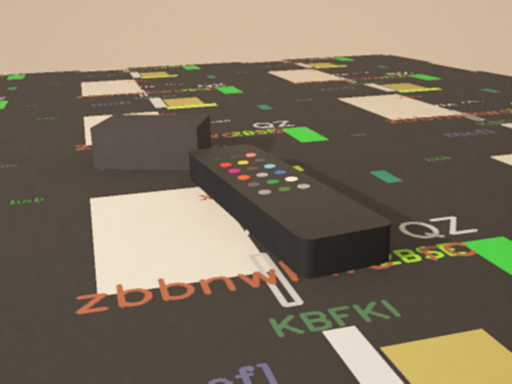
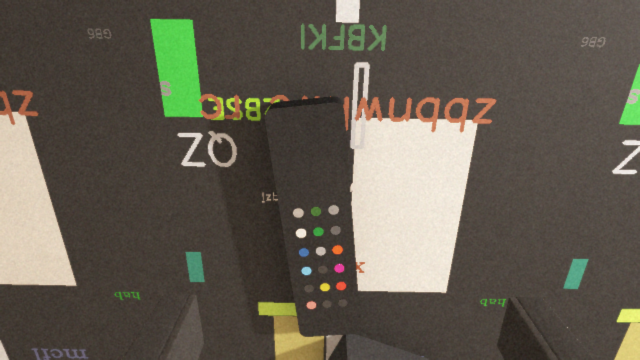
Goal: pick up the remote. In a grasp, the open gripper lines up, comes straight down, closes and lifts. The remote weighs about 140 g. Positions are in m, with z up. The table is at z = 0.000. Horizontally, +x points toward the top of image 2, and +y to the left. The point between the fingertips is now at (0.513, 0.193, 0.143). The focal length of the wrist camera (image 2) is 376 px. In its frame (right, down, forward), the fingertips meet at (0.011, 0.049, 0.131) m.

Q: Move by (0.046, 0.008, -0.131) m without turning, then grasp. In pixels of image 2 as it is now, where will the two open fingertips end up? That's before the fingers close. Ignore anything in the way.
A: (241, 106) and (410, 107)

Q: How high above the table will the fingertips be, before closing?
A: 0.012 m

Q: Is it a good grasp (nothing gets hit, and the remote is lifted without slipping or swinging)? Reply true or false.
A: true

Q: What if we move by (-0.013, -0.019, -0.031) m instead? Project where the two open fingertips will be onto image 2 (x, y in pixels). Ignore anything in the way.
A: (269, 290) and (510, 292)

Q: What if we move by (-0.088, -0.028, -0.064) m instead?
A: (297, 353) and (473, 354)

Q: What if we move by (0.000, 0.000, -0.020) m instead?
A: (216, 281) and (479, 283)

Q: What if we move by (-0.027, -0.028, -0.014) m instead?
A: (286, 344) and (542, 346)

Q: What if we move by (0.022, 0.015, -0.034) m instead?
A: (181, 217) and (438, 219)
